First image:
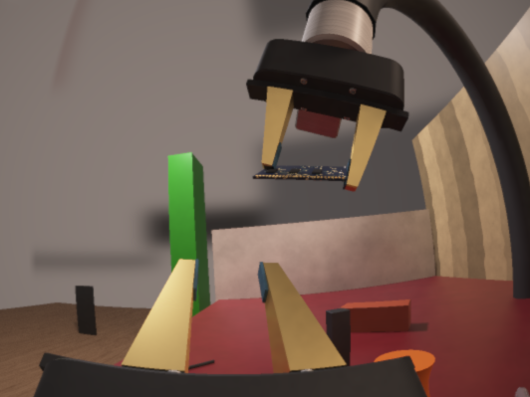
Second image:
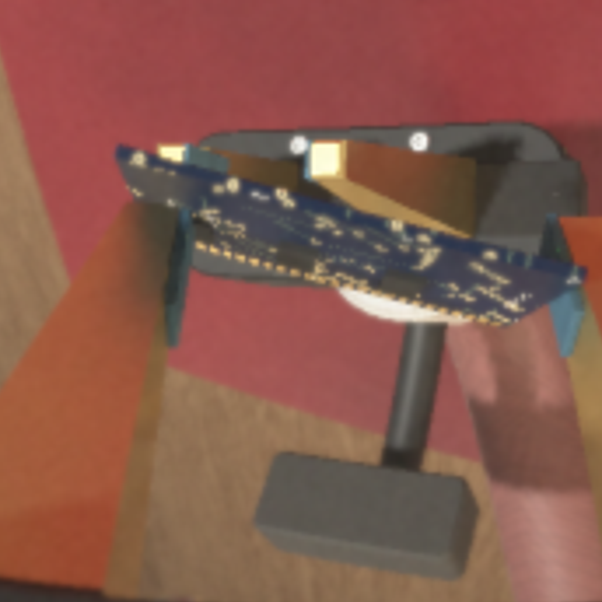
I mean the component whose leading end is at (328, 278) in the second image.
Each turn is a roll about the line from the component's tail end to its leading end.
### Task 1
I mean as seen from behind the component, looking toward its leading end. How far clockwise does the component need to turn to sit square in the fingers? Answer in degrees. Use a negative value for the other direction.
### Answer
-13
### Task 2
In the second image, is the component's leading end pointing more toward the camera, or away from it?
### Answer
Away
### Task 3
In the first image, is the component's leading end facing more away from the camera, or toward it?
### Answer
Toward
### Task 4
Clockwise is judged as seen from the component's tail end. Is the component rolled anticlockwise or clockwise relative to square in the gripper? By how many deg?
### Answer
13° clockwise
